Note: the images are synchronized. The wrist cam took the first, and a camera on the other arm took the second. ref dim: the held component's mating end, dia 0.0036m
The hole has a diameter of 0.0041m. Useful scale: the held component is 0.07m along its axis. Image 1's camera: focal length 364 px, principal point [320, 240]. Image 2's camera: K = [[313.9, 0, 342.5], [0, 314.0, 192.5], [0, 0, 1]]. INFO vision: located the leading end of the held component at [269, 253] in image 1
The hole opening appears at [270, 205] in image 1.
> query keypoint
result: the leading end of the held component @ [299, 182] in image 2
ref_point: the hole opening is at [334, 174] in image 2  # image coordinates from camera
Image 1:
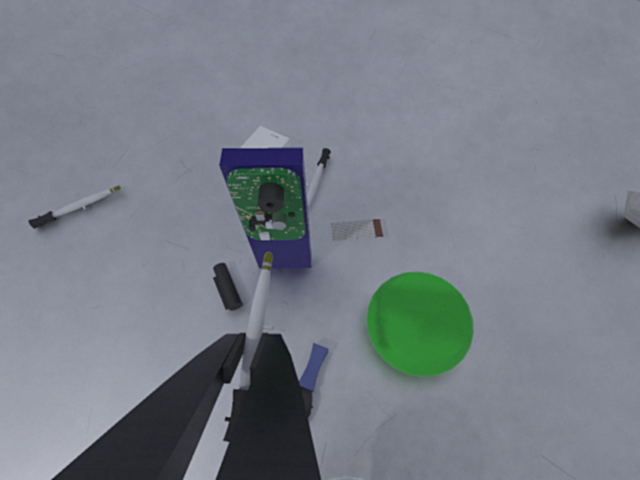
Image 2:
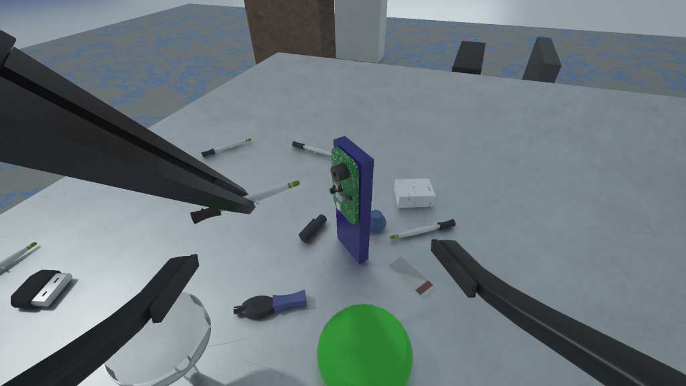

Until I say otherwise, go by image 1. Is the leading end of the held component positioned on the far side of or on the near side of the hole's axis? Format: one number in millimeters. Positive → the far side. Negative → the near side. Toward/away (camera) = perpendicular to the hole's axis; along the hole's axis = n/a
-7.4
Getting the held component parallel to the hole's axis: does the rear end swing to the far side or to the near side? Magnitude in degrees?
Near side, 3.2°
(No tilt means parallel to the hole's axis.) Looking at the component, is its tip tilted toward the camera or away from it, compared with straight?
toward
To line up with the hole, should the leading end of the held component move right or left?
Left
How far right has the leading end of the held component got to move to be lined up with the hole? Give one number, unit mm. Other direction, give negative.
-1.1
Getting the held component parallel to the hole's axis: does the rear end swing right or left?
Right
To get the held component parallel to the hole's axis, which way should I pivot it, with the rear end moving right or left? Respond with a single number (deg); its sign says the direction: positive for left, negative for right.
-5.5
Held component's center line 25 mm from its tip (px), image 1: [258, 310]
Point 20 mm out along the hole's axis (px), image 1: [267, 241]
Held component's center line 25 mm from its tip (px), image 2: [263, 194]
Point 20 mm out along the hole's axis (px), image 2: [310, 183]
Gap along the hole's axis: 29.3 mm
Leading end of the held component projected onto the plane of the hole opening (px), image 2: [336, 168]
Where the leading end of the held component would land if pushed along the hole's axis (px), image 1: [273, 196]
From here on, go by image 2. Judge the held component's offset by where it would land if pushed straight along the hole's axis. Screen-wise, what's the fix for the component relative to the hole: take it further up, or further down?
Take it further down on the screen.
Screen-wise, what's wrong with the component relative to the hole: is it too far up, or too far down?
It's too far up on the screen.
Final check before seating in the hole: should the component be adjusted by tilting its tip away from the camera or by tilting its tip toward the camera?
It should be adjusted by tilting its tip 5.9° away from the camera.
